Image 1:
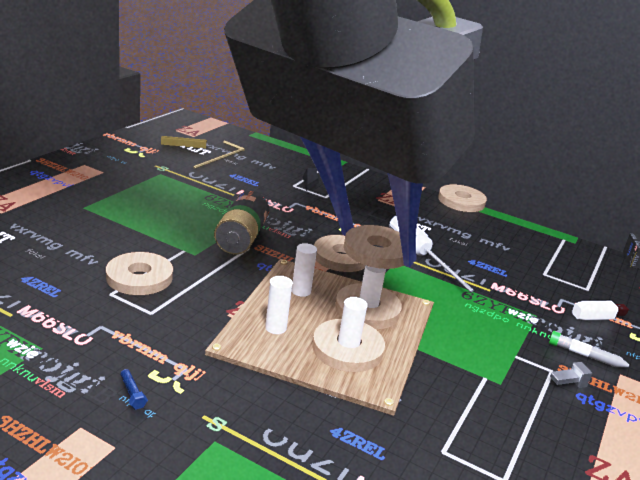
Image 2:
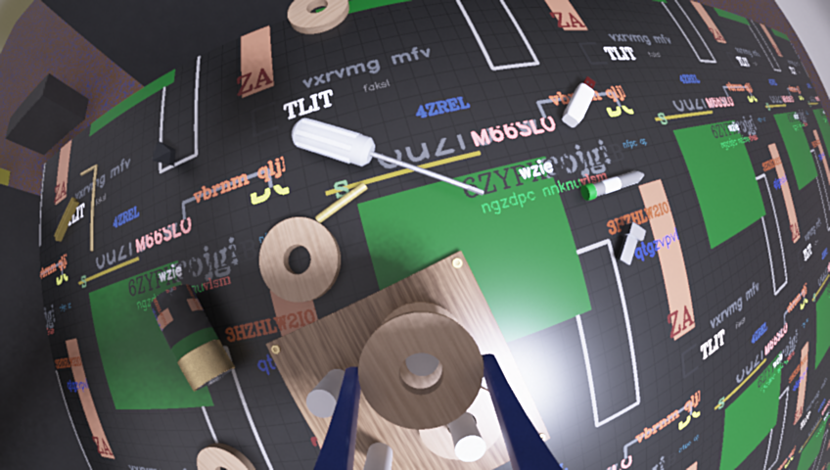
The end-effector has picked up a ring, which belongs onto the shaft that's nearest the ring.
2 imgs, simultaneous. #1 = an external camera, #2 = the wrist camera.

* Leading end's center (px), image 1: [377, 251]
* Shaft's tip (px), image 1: [375, 267]
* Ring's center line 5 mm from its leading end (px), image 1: [378, 245]
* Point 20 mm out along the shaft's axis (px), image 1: [380, 244]
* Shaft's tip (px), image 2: [422, 360]
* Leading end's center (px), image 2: [420, 368]
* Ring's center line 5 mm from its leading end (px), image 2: [421, 372]
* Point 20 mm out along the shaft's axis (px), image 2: [424, 372]
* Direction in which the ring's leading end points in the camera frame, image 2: [-0.01, 0.13, 0.99]
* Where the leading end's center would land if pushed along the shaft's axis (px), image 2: [420, 360]
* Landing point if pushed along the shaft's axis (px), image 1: [374, 266]
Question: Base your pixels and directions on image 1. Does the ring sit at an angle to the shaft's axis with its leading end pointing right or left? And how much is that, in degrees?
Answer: 0 deg
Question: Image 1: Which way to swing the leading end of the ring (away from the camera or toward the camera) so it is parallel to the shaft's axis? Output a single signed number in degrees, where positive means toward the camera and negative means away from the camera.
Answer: 0
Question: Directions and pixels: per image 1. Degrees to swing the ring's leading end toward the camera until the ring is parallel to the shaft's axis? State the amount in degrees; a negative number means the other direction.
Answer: 0
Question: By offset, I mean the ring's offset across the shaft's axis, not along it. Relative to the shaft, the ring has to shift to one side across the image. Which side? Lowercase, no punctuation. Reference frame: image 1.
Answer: right
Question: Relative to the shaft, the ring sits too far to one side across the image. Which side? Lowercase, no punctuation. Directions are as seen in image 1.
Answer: left
